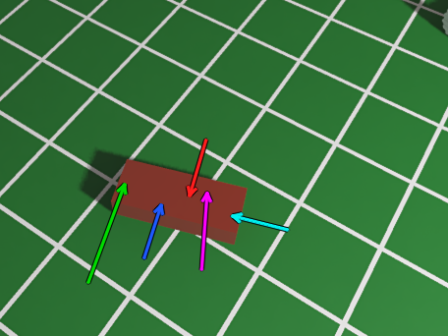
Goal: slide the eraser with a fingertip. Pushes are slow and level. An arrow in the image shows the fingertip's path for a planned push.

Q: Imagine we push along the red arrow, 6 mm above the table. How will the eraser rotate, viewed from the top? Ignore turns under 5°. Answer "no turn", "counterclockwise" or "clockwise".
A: clockwise
